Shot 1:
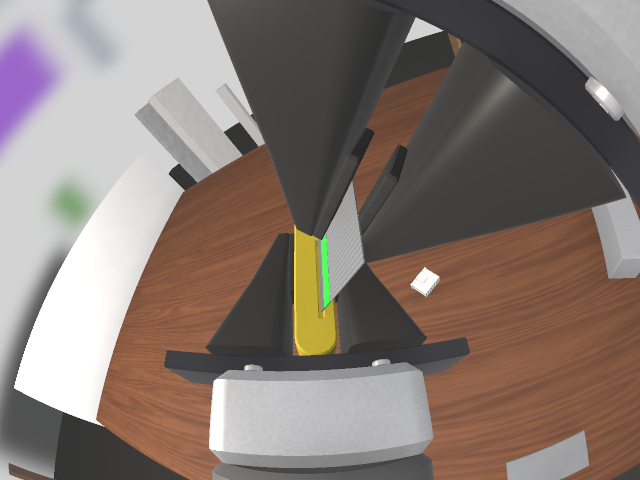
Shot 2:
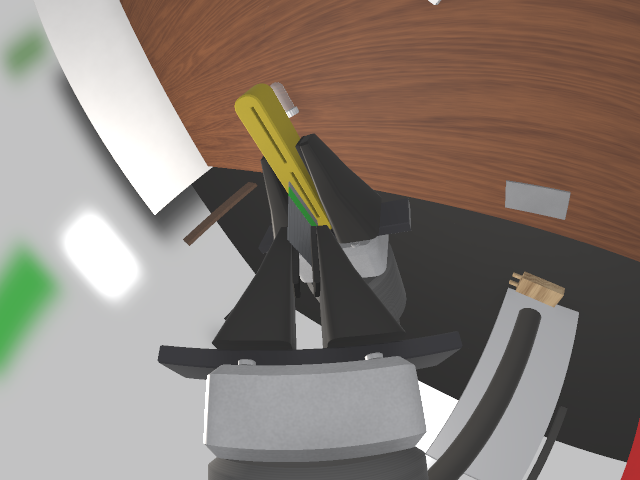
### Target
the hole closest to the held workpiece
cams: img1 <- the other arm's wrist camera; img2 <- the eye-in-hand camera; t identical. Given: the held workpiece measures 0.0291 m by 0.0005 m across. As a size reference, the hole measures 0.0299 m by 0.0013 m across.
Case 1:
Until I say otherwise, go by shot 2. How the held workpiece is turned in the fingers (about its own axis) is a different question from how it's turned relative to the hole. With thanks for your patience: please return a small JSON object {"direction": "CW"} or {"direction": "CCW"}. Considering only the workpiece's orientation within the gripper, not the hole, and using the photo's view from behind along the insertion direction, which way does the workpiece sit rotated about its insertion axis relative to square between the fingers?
{"direction": "CCW"}
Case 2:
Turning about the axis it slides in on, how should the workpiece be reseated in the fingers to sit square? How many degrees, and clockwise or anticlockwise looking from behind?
26 degrees clockwise
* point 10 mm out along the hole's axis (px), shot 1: (319, 259)
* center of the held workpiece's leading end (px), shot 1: (319, 268)
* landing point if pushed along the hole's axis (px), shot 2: (306, 196)
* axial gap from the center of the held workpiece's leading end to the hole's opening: 0.49 cm
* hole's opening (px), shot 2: (306, 196)
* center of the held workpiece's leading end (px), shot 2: (304, 202)
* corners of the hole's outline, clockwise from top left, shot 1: (315, 240), (319, 239), (323, 317), (319, 317)
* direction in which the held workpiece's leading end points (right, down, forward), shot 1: [-0.22, 0.52, 0.83]
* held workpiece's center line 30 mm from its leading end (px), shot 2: (306, 252)
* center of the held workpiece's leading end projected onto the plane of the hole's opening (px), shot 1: (319, 275)
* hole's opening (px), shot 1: (319, 275)
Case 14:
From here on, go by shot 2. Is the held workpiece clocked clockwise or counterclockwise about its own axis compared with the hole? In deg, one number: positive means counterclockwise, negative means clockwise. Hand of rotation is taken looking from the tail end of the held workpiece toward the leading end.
0
